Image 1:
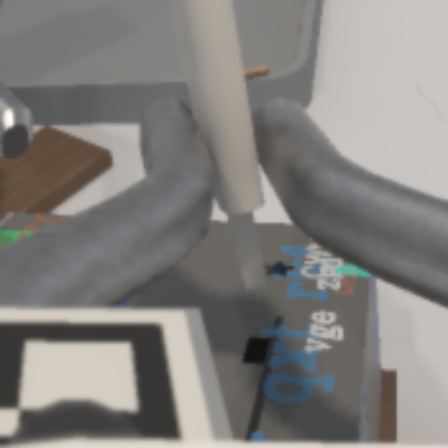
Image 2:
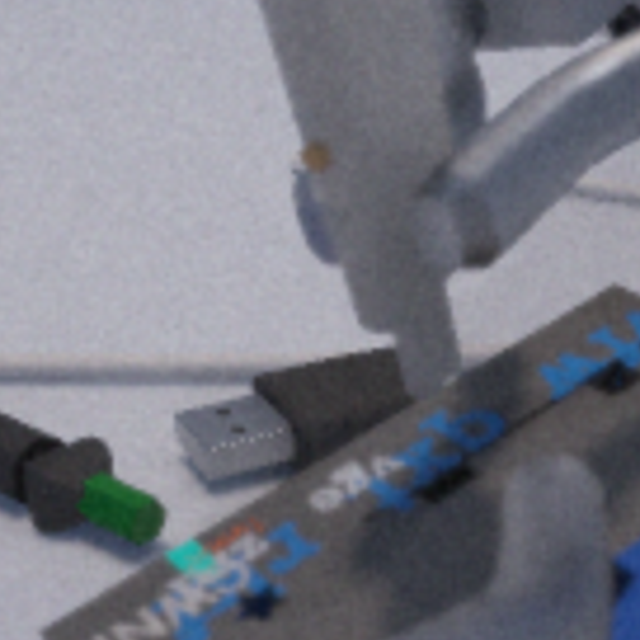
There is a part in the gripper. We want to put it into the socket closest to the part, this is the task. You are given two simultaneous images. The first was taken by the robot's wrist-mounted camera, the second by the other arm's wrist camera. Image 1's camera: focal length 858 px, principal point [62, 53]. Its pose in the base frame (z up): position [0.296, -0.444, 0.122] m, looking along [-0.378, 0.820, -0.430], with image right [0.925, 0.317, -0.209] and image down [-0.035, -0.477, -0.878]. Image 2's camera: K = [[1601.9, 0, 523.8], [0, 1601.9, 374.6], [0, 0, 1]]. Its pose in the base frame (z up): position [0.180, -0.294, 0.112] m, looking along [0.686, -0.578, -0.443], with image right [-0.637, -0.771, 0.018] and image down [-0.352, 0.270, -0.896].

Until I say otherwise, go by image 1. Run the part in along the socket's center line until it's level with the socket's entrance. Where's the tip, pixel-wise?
[258, 357]

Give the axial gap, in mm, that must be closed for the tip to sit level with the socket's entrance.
10.4 mm

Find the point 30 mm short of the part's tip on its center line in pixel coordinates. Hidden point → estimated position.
[204, 28]

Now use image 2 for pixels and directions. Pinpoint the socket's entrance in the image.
[448, 484]

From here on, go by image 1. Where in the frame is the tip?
[252, 278]

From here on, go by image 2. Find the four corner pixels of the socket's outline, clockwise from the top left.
[415, 493], [464, 462], [482, 474], [433, 506]

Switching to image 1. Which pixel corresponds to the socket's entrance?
[256, 350]

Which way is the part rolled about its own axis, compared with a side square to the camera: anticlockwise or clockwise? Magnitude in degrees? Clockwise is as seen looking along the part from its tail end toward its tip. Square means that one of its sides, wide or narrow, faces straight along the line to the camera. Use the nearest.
anticlockwise, 6°

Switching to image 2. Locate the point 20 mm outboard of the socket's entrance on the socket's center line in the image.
[403, 294]

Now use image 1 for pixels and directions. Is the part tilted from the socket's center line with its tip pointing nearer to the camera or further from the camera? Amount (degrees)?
nearer, 5°

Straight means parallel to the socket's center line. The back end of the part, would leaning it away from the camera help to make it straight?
No

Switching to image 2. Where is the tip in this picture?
[435, 379]

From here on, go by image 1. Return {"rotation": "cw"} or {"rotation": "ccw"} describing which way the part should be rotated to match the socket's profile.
{"rotation": "cw"}

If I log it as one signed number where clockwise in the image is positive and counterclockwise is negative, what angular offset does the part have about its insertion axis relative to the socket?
-20°

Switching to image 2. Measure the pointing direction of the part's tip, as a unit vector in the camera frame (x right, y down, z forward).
[0.13, 0.74, 0.66]

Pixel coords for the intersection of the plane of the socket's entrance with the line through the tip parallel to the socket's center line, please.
[457, 473]

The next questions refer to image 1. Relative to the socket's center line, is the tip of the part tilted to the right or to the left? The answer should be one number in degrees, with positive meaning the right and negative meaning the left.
5

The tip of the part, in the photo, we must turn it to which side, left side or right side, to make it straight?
left

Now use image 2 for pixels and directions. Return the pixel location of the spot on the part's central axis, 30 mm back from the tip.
[365, 75]

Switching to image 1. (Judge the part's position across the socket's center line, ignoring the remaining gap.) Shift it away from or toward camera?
Away

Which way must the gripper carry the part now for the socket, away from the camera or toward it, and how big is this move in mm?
Away from the camera, 1.5 mm.

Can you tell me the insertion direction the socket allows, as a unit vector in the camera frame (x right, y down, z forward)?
[0.13, 0.96, 0.23]

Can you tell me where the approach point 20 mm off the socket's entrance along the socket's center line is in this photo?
[242, 197]

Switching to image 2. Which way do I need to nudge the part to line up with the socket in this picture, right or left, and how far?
Left, 0.9 mm
